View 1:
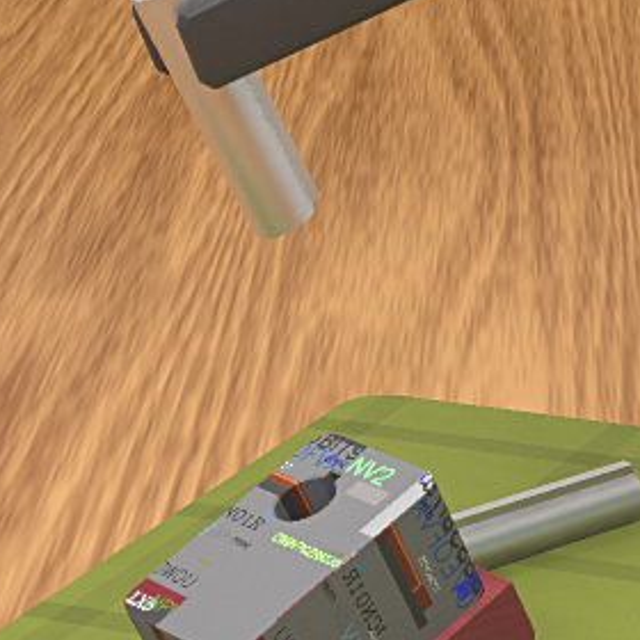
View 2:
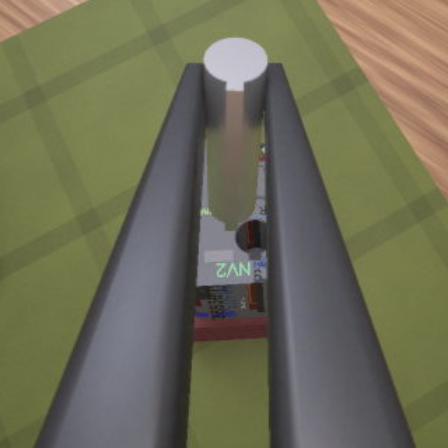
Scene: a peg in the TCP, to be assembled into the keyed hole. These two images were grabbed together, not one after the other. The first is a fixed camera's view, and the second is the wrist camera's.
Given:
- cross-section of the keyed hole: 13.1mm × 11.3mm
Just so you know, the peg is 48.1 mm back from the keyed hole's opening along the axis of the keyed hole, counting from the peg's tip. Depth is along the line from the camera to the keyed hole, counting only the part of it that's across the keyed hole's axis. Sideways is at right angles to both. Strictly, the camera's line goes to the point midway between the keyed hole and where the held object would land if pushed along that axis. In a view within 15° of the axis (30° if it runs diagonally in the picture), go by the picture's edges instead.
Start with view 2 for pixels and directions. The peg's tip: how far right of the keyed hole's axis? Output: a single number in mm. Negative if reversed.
-4.9

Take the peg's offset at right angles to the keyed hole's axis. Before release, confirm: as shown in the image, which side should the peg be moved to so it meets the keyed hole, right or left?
Right

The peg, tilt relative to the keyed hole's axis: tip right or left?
left

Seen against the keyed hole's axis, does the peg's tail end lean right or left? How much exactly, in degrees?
right, 5°

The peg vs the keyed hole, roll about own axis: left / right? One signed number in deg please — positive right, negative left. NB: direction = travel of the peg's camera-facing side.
-2

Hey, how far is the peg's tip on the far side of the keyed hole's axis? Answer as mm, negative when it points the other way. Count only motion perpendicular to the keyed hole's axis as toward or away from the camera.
-17.2

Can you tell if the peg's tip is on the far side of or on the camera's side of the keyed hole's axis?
camera's side
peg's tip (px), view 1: [284, 219]
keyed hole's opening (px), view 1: [304, 497]
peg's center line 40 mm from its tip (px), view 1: [177, 13]
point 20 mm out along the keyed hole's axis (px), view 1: [259, 408]
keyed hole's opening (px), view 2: [254, 235]
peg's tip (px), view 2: [231, 202]
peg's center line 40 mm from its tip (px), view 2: [235, 82]
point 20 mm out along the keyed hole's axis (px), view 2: [251, 200]
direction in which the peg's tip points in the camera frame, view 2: [-0.04, 0.69, 0.72]
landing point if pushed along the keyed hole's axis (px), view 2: [243, 292]
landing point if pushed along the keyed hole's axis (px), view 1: [390, 442]
